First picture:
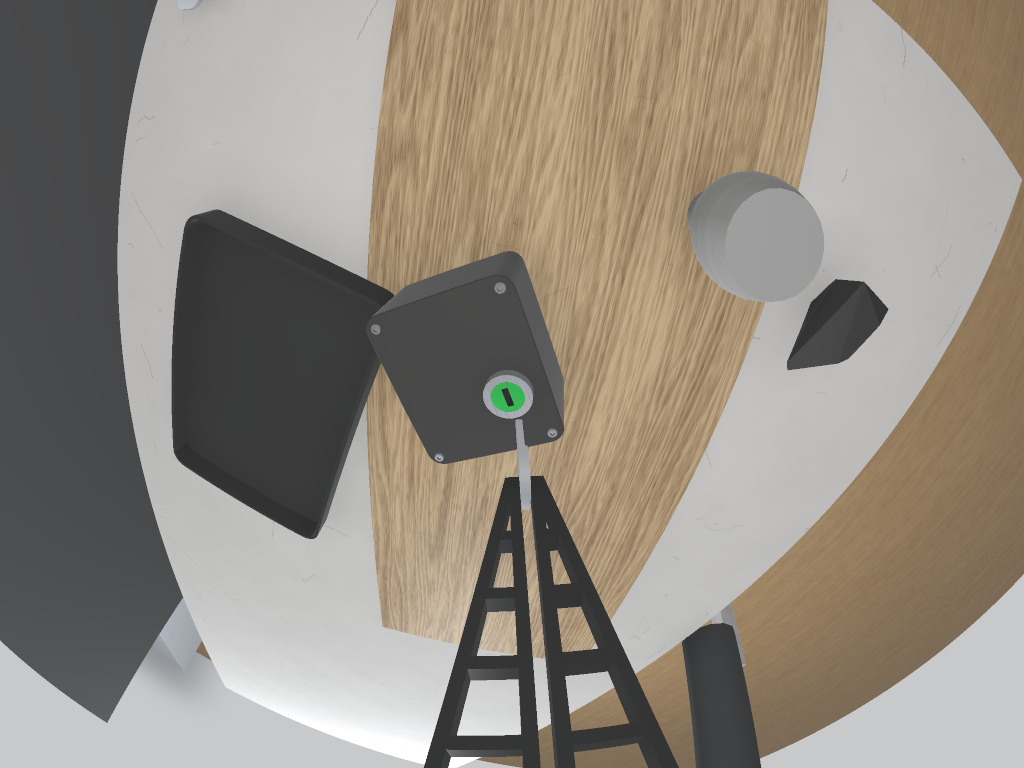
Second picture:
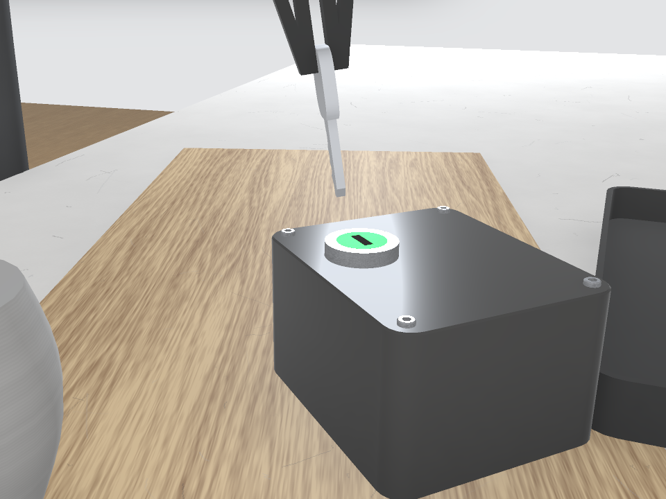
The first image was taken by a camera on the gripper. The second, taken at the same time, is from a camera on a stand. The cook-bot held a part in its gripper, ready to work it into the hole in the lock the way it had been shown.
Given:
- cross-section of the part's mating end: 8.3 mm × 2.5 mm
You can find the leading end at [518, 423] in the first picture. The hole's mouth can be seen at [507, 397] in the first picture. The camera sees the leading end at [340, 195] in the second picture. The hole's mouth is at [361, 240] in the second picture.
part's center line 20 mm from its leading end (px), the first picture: [521, 456]
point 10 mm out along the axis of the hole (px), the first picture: [505, 410]
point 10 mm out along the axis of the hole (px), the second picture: [362, 205]
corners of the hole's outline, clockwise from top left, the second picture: [350, 236], [359, 234], [373, 244], [364, 245]
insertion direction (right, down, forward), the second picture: [-0.01, 0.94, 0.34]
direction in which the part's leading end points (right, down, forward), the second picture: [0.13, 0.94, 0.33]
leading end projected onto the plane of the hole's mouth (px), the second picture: [339, 235]
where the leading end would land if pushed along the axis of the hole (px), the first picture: [521, 408]
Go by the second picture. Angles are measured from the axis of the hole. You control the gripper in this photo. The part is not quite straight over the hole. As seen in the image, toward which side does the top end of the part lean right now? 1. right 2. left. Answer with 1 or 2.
2
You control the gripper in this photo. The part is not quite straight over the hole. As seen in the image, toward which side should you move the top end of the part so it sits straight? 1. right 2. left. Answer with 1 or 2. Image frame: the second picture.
1
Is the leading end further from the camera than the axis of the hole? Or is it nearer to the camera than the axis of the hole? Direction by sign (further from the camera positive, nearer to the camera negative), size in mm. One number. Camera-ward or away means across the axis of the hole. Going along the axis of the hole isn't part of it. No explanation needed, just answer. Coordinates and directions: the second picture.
4
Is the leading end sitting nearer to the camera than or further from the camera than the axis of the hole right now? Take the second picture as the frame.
further
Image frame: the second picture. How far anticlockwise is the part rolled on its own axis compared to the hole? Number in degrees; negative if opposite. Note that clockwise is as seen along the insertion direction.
-18
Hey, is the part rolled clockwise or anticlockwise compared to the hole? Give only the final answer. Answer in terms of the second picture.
clockwise
